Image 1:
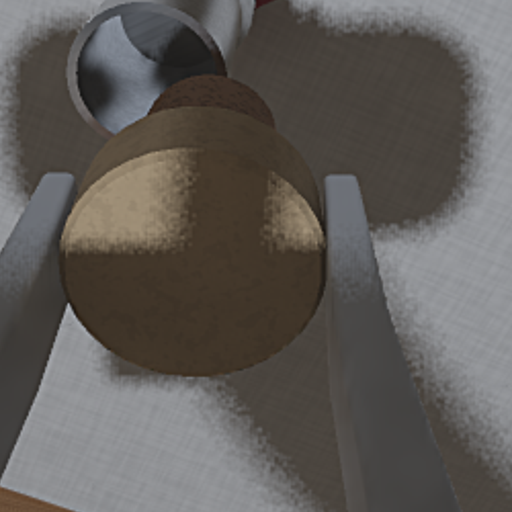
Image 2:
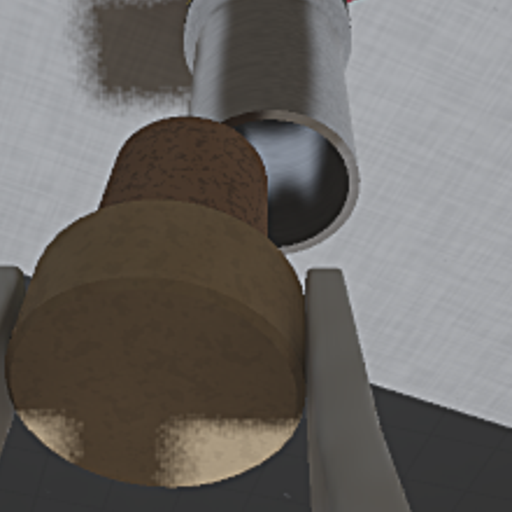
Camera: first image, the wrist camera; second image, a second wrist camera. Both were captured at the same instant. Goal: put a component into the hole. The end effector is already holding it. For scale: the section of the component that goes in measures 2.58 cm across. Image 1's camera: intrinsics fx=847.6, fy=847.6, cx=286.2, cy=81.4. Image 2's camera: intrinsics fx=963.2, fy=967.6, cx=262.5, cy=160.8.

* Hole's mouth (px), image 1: (147, 79)
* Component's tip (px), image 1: (210, 136)
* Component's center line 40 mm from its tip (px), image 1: (195, 260)
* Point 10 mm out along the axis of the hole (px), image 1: (137, 99)
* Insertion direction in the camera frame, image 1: [0.01, -0.36, 0.93]
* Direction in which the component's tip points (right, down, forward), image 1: [-0.03, -0.36, 0.93]
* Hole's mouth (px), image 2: (270, 186)
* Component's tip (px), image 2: (190, 181)
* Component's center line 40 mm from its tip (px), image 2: (157, 376)
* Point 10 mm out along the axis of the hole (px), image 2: (270, 224)
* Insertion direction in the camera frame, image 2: [0.00, -0.57, 0.82]
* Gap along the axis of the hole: 8.9 mm
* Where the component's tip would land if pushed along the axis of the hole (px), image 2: (193, 149)
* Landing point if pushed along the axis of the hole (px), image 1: (214, 116)
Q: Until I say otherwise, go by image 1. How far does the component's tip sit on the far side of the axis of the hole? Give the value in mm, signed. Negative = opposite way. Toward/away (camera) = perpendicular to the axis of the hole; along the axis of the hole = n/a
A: 3.1
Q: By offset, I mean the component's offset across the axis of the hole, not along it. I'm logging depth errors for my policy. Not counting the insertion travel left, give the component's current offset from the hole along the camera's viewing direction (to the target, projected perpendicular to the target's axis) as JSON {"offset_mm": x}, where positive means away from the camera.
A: {"offset_mm": 3.1}
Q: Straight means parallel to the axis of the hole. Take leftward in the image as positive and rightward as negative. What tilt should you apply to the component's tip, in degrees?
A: -2.3°
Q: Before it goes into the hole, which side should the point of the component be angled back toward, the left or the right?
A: It should be angled back toward the right.
